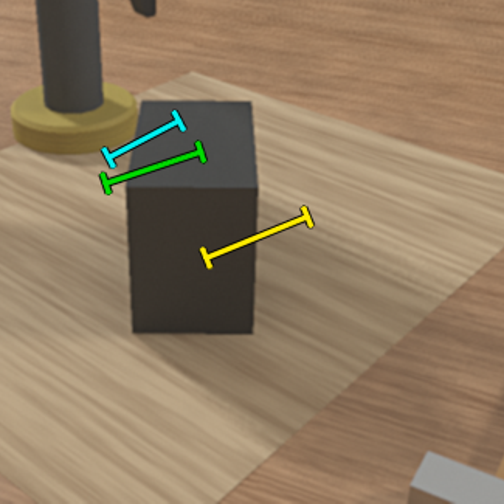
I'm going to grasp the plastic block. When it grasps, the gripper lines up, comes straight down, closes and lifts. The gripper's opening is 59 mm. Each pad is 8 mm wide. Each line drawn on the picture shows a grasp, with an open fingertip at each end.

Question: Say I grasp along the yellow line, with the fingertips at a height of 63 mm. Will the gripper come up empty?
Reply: Yes.
